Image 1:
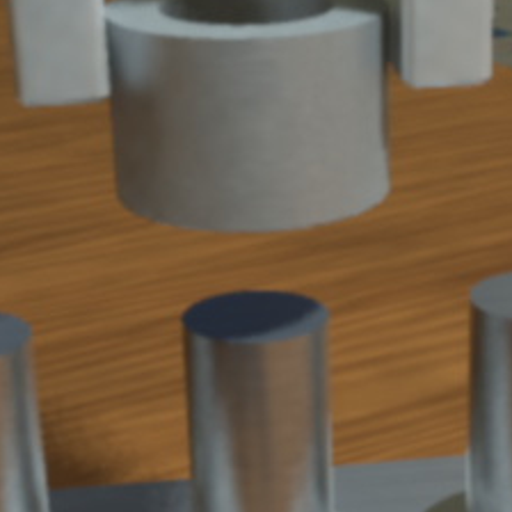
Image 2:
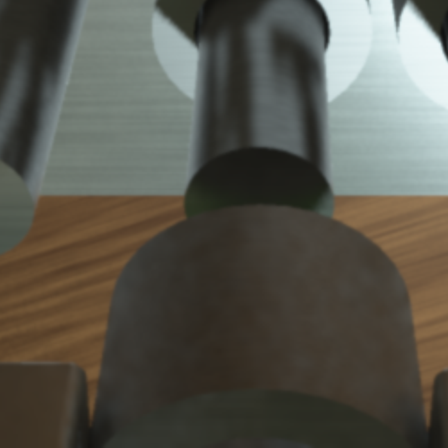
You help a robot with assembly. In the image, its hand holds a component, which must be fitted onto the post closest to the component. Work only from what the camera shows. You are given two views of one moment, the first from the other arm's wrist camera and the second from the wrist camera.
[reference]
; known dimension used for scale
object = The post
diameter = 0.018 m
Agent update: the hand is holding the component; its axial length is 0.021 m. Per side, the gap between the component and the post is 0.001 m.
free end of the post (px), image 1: (254, 315)
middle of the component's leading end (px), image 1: (253, 189)
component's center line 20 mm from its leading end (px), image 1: (246, 18)
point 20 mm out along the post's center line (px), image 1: (248, 155)
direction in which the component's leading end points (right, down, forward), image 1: [0.01, 0.89, 0.45]
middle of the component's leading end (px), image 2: (260, 316)
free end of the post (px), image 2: (259, 205)
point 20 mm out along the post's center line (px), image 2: (256, 347)
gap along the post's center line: 16 mm
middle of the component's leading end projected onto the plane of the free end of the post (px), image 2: (262, 206)
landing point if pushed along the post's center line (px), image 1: (258, 315)

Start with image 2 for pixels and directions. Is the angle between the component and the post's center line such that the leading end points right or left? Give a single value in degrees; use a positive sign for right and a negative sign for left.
0

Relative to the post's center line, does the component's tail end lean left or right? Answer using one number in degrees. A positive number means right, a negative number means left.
0
